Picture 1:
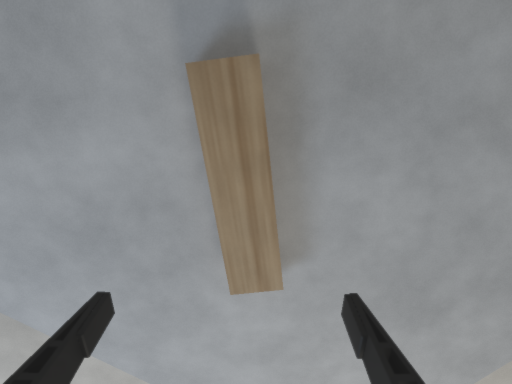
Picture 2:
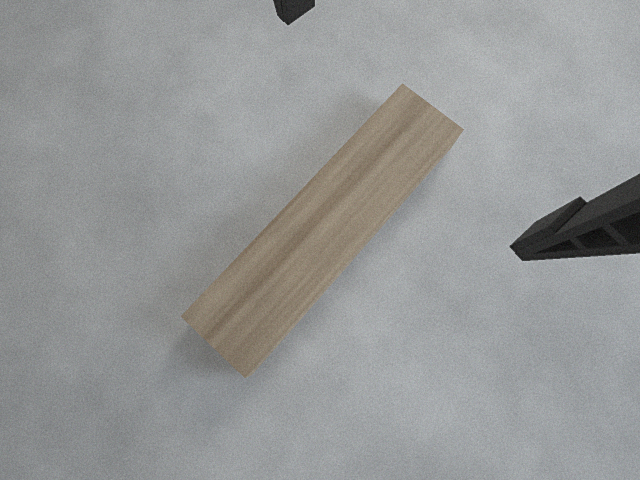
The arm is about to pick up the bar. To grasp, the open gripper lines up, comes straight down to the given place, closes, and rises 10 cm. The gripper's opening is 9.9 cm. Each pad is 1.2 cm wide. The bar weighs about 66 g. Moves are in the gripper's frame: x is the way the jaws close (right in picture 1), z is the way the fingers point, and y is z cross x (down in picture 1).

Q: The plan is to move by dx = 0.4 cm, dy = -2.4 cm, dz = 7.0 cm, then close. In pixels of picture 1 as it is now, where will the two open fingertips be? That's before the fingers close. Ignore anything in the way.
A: (164, 189) and (322, 191)

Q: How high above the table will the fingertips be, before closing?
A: 1.2 cm

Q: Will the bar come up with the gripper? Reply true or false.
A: true
